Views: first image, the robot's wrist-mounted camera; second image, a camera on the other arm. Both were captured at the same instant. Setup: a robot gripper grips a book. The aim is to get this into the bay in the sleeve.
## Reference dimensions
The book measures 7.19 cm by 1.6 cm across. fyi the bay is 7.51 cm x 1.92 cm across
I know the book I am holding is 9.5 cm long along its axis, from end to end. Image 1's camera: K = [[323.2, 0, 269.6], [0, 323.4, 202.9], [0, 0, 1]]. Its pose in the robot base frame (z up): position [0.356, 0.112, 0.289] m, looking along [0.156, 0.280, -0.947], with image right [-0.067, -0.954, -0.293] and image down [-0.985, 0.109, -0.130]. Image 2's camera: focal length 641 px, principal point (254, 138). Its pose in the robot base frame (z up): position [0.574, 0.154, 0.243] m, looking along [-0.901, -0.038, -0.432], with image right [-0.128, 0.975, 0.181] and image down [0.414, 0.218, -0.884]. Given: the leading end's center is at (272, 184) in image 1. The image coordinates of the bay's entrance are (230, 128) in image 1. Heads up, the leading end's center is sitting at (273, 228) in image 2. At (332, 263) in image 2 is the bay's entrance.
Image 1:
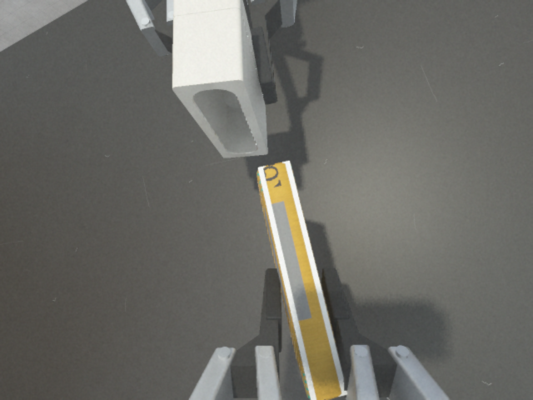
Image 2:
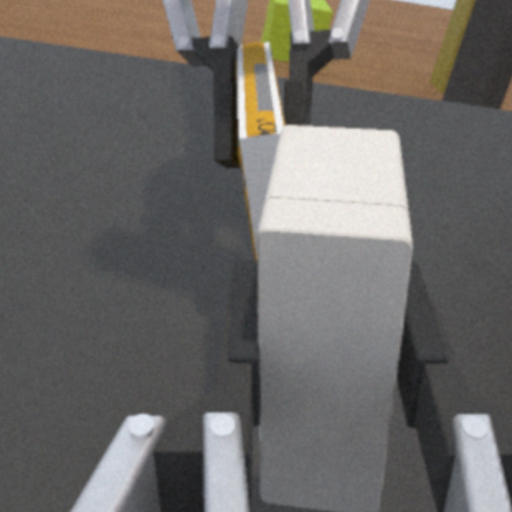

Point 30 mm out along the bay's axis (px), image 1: (232, 183)
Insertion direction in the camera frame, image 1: [-0.05, -0.98, 0.21]
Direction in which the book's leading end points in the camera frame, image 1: [-0.22, -0.96, 0.19]
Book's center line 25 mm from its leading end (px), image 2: (270, 191)
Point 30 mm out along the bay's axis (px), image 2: (335, 204)
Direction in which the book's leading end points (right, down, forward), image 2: [0.03, 0.43, -0.90]
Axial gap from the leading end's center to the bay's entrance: 29 mm
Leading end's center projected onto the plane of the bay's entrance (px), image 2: (262, 287)
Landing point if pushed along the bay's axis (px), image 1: (270, 133)

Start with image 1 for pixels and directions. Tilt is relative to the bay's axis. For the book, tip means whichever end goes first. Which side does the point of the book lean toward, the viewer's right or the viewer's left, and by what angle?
The viewer's left, 10°

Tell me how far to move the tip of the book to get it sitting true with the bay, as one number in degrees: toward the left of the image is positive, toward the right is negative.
-10°

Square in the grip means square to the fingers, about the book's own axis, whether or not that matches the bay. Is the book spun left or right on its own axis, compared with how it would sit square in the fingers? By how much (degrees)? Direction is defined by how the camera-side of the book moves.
0 degrees

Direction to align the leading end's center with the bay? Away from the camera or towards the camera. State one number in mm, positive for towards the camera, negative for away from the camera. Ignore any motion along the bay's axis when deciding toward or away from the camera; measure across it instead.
8

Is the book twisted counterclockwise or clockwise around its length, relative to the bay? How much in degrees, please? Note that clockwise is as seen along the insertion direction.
6 degrees clockwise
